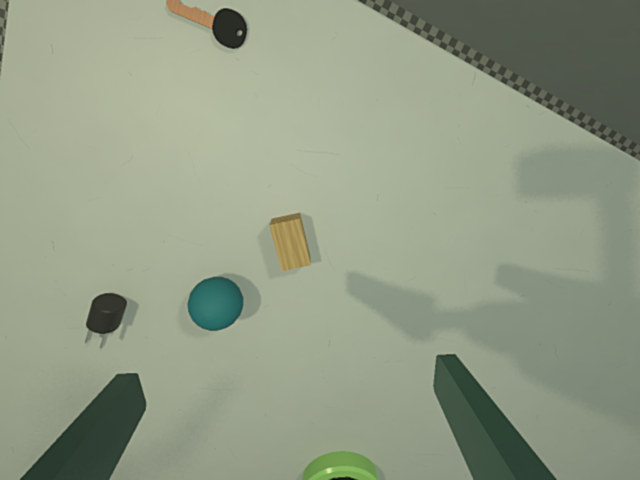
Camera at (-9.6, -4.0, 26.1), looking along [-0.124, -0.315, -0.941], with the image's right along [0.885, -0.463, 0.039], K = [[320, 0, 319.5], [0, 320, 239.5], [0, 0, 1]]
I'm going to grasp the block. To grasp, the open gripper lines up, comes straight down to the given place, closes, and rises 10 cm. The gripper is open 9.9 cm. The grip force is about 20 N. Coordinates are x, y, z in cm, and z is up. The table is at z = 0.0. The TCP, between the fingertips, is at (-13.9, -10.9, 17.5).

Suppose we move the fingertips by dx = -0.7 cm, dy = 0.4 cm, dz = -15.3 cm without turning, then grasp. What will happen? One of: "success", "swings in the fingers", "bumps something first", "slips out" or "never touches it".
never touches it

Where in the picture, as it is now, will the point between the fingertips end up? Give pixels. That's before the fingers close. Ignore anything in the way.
(289, 234)
